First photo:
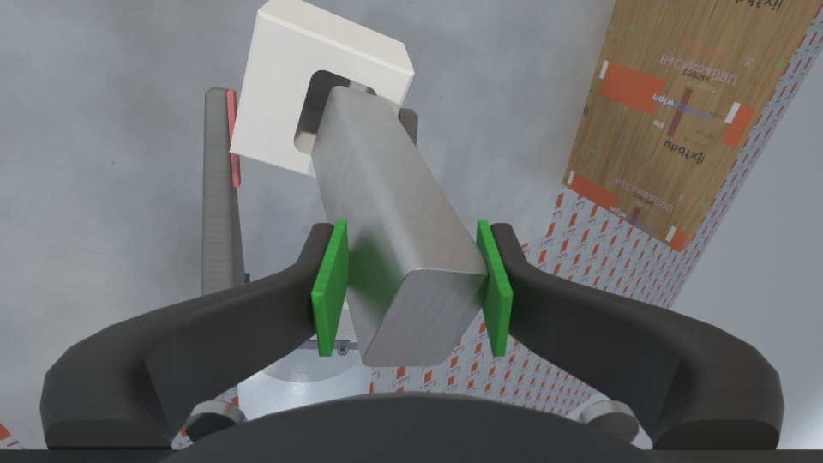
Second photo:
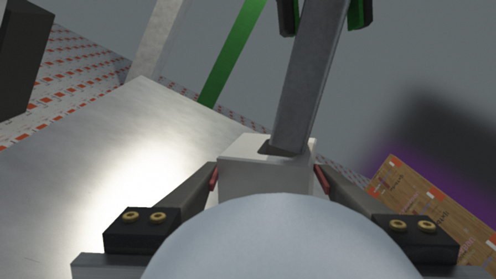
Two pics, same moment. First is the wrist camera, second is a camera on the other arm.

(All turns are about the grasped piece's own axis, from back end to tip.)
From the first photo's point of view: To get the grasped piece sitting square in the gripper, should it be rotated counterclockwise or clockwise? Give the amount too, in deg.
23° counterclockwise

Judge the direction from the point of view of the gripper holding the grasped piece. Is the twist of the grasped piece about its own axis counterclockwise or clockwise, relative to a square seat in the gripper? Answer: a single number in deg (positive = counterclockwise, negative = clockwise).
-23
